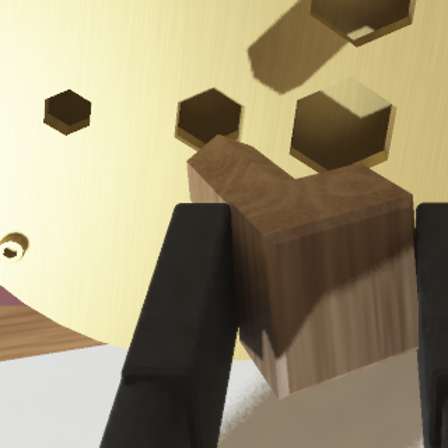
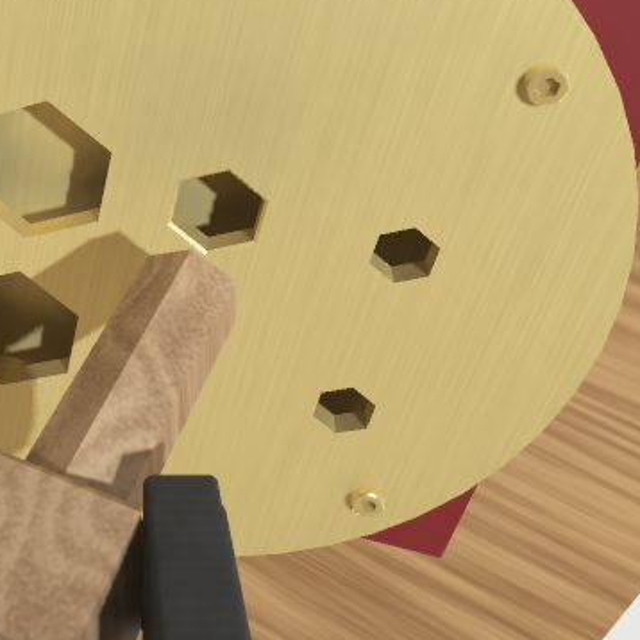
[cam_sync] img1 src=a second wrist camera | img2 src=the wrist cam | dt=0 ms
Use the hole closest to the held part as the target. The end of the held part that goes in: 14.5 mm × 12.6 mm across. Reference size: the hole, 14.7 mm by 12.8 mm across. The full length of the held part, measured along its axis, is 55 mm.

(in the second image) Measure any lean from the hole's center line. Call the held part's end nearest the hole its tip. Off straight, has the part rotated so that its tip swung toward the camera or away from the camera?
Toward the camera
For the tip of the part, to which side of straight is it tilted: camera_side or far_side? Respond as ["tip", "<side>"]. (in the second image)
["tip", "camera_side"]
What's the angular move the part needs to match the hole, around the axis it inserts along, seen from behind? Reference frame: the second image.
10.1 degrees clockwise
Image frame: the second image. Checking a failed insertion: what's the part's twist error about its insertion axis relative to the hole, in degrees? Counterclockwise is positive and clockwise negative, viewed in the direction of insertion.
10.1°
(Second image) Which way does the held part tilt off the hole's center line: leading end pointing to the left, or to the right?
Right
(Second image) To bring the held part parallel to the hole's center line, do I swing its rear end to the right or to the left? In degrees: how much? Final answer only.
Right, 16.7°
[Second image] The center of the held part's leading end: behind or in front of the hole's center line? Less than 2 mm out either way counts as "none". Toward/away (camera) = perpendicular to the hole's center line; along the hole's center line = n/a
none
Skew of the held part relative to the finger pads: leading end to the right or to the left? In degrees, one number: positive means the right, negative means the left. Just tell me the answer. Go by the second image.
+26.9
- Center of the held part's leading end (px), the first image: (221, 172)
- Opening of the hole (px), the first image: (209, 122)
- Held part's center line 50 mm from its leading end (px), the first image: (335, 281)
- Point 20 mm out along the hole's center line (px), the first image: (208, 172)
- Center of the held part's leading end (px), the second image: (192, 287)
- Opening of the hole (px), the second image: (217, 213)
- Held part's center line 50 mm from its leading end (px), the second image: (9, 622)
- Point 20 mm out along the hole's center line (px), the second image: (209, 291)
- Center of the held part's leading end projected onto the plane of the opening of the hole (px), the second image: (201, 209)
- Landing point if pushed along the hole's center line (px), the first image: (221, 122)
